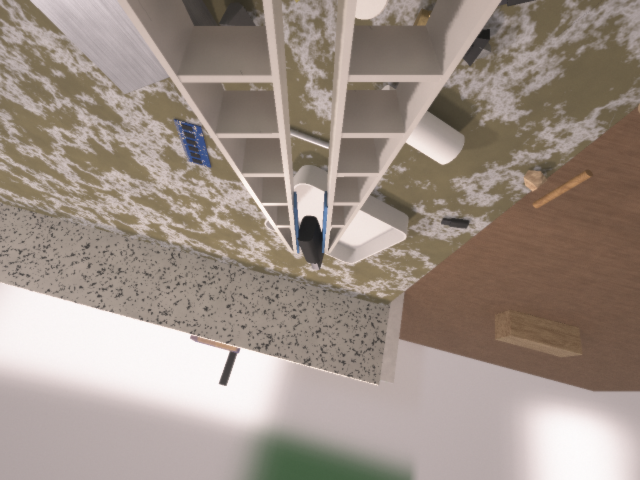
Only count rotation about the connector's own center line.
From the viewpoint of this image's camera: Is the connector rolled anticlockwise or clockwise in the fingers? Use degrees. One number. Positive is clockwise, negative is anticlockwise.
14
